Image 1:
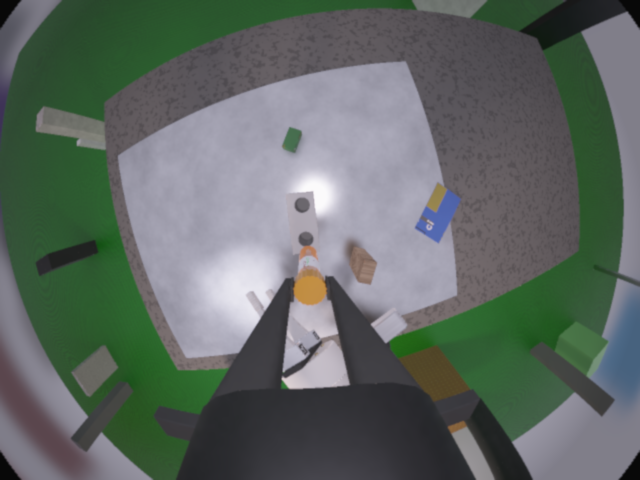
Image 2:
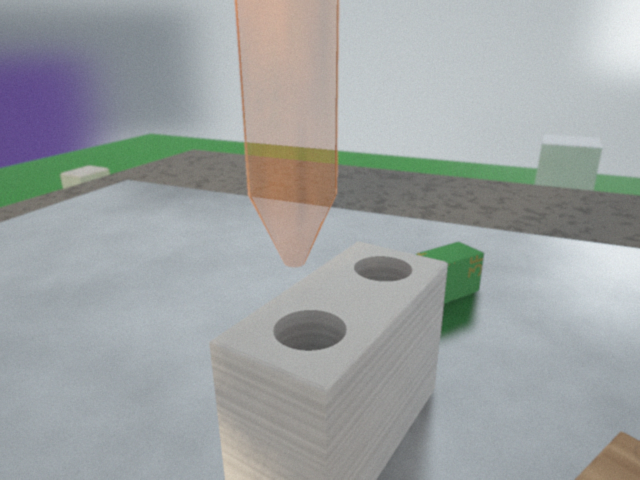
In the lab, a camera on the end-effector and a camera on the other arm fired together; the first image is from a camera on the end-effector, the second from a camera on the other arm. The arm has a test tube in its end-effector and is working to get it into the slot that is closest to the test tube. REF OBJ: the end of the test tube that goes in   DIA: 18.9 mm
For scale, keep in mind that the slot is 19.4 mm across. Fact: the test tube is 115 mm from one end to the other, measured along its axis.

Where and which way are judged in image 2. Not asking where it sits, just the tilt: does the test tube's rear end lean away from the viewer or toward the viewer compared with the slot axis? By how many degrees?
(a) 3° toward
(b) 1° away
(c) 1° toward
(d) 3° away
a

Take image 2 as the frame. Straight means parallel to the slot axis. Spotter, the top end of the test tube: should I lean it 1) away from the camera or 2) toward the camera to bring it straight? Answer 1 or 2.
1

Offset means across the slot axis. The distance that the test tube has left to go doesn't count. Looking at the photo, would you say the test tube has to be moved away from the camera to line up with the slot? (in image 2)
Yes

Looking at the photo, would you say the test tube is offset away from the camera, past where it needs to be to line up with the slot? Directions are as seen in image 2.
No

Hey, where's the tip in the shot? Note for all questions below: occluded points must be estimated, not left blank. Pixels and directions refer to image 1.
(308, 250)

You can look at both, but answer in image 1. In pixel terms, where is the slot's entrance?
(305, 239)

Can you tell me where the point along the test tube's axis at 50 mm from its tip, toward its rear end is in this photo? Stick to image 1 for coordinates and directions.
(308, 263)

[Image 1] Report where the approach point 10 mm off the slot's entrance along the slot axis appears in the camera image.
(305, 240)

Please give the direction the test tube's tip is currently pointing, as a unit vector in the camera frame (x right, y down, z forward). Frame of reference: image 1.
[-0.06, -0.21, 0.98]

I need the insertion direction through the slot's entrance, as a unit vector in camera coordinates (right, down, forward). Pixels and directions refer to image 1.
[-0.03, -0.18, 0.98]

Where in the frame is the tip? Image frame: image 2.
(294, 262)

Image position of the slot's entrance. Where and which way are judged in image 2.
(309, 328)

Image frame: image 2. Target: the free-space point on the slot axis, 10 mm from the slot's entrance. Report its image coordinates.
(309, 295)

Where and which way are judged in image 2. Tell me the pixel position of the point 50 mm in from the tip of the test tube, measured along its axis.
(287, 22)

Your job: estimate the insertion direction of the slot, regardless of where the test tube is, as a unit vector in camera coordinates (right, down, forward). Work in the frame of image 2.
[0.01, 0.92, 0.38]

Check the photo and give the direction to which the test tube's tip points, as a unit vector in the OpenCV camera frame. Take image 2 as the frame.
[0.00, 0.91, 0.43]

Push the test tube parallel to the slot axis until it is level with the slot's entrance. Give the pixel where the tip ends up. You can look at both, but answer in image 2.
(297, 348)

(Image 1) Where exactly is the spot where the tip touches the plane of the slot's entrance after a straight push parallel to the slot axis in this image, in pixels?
(308, 245)
